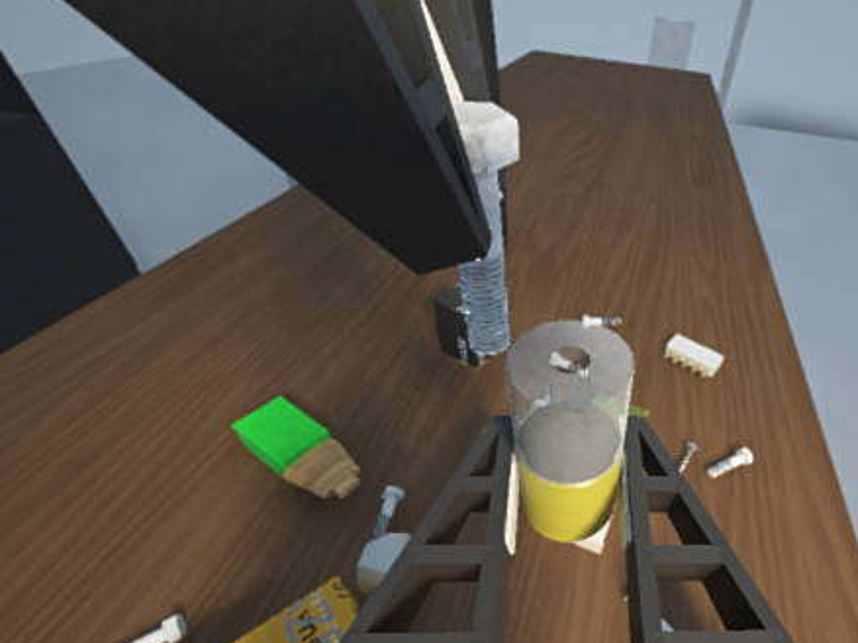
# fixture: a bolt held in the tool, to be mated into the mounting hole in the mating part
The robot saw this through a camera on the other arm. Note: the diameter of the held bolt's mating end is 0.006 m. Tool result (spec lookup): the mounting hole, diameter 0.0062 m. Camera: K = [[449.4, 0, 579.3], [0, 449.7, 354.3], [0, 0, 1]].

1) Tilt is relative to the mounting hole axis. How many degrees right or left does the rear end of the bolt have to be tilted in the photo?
1.6° left.
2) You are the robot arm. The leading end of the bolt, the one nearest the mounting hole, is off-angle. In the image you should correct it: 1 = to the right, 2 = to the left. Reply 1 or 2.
1
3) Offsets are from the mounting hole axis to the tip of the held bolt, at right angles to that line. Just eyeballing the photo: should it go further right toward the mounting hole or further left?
It should go further right.
